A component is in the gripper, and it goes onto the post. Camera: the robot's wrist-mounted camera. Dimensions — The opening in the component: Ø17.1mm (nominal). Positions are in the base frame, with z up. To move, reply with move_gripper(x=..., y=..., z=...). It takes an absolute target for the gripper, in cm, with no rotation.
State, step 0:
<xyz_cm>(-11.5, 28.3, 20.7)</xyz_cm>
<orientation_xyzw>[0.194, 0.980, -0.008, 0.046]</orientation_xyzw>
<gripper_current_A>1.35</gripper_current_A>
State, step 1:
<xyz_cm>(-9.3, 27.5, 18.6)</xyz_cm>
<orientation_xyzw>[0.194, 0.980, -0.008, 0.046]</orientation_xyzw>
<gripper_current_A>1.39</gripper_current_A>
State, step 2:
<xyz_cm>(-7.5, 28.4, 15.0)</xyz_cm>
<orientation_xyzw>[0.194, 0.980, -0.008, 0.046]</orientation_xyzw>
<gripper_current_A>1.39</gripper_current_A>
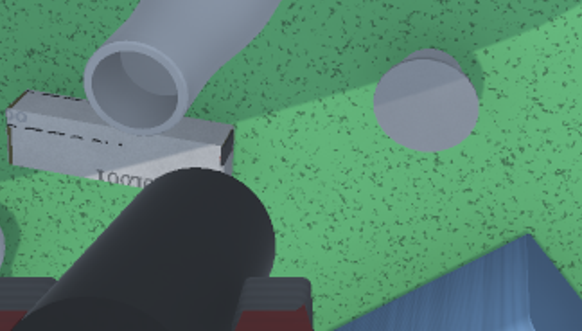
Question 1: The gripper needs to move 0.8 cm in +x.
move_gripper(x=-6.7, y=28.4, z=15.0)
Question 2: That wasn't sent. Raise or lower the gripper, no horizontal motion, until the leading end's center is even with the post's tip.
move_gripper(x=-7.5, y=28.4, z=13.8)
